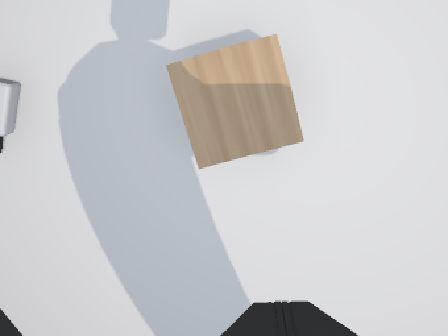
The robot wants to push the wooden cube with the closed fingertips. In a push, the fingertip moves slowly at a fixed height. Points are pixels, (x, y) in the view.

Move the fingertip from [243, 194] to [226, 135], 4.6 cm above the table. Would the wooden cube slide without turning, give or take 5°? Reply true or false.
false
